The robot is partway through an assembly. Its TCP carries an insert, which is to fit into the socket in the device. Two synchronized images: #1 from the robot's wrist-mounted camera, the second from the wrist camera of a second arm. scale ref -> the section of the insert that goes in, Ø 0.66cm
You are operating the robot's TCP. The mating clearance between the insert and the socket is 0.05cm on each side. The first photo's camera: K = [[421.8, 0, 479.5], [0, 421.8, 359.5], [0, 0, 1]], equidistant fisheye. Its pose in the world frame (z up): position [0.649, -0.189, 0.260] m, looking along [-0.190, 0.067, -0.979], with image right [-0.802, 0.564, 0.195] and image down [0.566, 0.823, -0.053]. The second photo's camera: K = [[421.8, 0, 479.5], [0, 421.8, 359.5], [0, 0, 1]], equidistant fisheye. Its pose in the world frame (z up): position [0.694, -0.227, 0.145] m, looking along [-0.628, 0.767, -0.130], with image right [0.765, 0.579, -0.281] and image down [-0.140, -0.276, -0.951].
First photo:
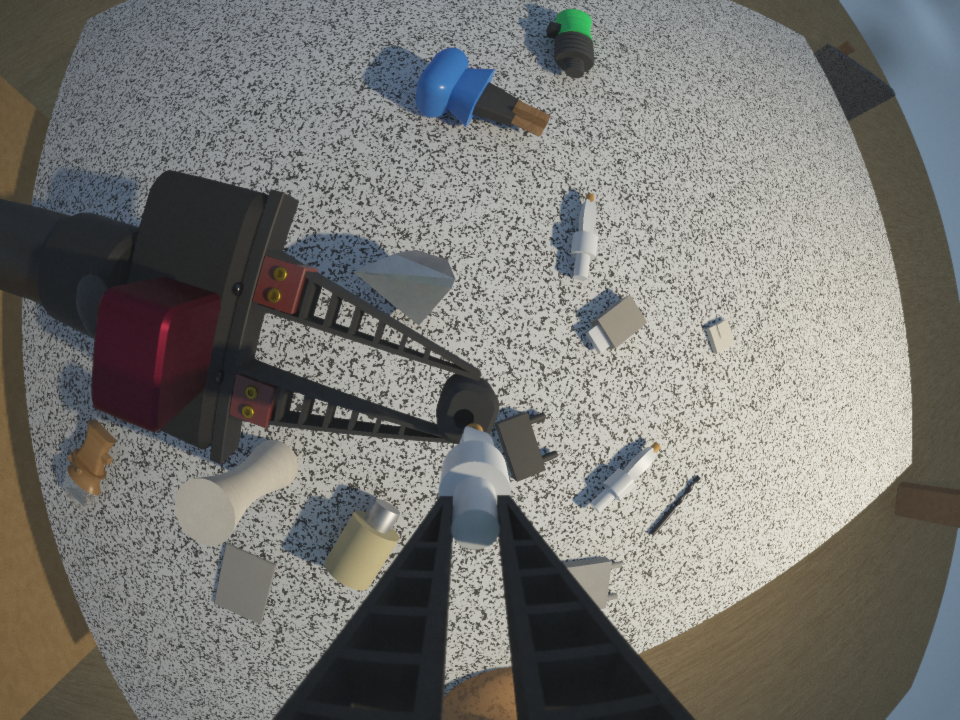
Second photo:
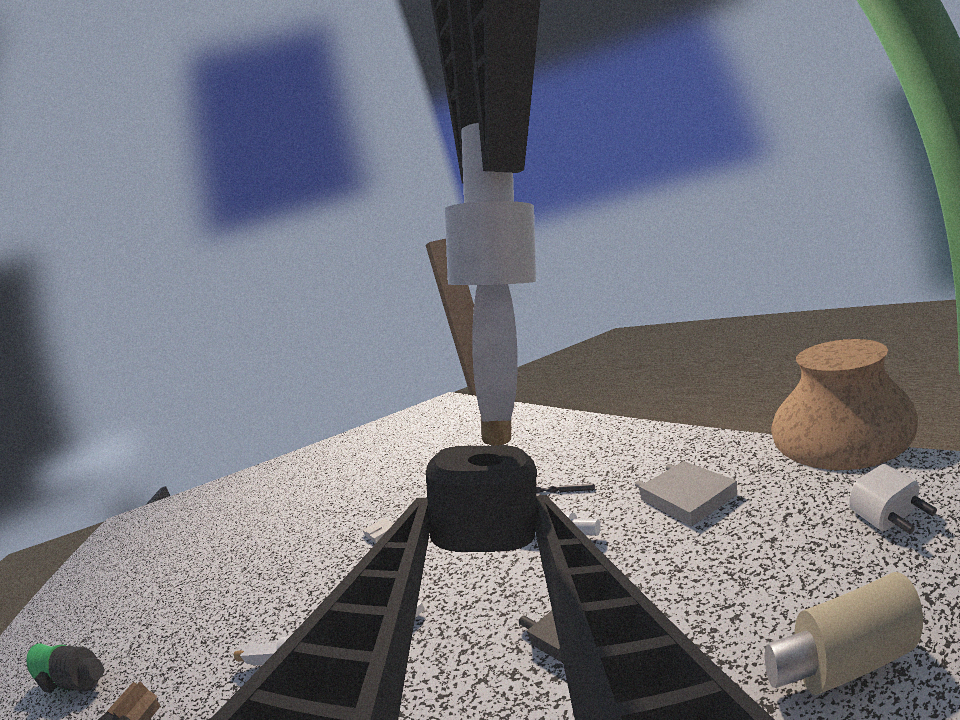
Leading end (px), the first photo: (473,431)
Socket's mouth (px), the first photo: (463,419)
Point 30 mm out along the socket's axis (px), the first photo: (472,454)
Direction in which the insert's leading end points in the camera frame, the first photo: [-0.02, -0.15, 0.99]
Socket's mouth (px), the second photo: (485,459)
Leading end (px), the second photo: (496,439)
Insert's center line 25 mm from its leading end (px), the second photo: (493,324)
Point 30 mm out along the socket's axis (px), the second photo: (483,314)
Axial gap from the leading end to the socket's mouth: 3 mm
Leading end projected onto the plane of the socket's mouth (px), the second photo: (496,452)
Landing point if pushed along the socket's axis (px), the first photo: (472,428)

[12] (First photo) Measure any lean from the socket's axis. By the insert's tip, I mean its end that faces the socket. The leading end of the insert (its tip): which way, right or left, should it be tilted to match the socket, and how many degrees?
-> Left, 5°

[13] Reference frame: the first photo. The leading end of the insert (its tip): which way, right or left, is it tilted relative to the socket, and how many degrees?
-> Right, 5°

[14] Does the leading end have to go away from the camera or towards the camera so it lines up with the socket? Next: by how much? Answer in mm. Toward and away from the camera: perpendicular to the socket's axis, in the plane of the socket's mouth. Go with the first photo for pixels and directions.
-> 4 mm towards

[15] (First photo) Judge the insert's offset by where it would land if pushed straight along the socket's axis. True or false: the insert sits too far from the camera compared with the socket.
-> True

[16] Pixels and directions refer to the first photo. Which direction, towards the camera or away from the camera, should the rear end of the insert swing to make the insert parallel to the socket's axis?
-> Away

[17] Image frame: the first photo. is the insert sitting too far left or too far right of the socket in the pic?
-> too far right

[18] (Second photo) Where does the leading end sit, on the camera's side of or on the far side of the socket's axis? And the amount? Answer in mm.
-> 4 mm to the far side

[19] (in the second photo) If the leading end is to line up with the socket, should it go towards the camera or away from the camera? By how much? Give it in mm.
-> 4 mm towards

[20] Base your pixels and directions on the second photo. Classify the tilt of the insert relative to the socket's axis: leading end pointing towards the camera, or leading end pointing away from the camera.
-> Away

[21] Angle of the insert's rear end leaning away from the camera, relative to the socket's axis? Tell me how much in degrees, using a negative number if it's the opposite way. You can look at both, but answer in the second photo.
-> -7
